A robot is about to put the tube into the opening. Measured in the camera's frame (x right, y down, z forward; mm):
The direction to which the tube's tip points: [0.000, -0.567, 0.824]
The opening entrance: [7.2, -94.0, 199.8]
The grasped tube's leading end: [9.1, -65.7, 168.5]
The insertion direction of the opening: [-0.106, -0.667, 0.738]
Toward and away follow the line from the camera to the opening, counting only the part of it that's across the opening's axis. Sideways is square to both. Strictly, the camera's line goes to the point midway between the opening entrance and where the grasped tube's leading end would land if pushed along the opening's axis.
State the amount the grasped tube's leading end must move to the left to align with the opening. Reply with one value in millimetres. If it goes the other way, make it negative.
-2.3

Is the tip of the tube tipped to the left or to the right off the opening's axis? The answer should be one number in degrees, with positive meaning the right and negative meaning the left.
2

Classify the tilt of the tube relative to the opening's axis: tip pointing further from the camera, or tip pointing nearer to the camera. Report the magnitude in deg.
Further, 9°
